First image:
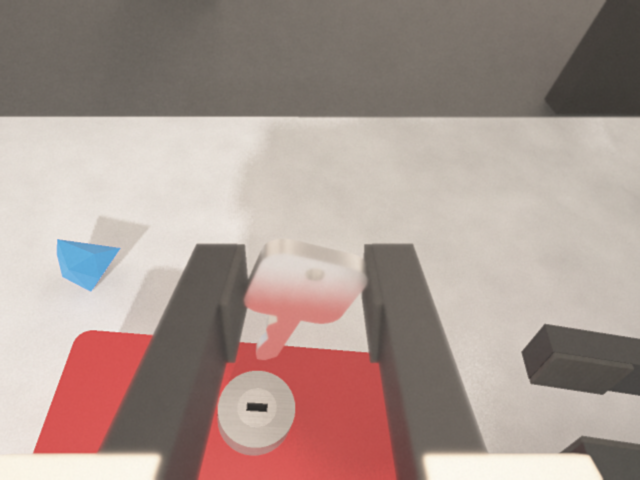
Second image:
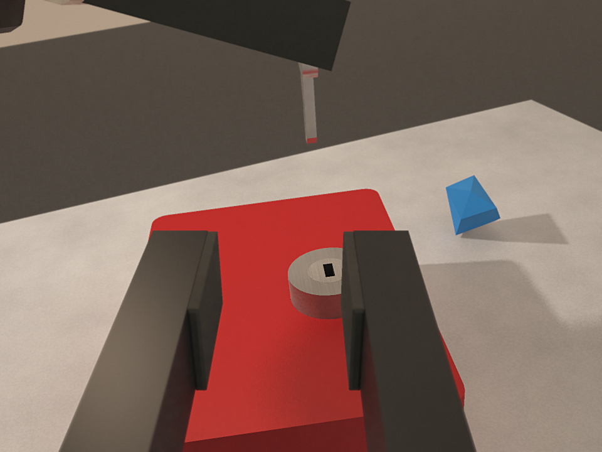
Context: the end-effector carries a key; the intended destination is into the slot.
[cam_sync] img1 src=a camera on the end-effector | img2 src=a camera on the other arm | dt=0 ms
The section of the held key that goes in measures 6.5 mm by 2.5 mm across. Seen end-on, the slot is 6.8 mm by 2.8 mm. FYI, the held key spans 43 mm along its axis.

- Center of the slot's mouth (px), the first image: (257, 407)
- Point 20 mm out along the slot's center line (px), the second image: (323, 211)
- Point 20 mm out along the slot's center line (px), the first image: (262, 382)
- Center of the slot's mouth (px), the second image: (328, 270)

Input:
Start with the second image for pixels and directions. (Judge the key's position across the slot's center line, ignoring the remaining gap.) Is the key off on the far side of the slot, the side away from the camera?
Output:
Yes
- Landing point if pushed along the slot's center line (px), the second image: (323, 267)

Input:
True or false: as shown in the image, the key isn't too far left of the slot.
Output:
False
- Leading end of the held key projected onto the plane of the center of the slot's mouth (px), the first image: (250, 411)
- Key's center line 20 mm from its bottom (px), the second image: (306, 71)
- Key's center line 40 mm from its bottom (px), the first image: (316, 264)
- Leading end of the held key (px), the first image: (261, 354)
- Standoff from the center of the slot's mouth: 0.0405 m

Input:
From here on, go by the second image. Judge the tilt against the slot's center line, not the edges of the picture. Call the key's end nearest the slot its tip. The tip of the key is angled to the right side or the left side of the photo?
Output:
It is angled to the left side.

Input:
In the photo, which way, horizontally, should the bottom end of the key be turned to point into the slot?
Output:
Right
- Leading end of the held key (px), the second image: (311, 140)

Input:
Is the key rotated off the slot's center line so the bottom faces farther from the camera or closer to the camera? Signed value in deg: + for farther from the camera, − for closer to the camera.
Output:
10

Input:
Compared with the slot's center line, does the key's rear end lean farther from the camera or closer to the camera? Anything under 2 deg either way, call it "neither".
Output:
Closer
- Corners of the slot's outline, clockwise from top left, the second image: (322, 264), (332, 263), (335, 276), (325, 277)

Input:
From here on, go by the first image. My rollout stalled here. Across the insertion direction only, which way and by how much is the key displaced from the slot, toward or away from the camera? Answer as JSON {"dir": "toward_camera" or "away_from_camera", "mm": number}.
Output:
{"dir": "toward_camera", "mm": 1.6}

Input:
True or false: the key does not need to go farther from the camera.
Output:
False
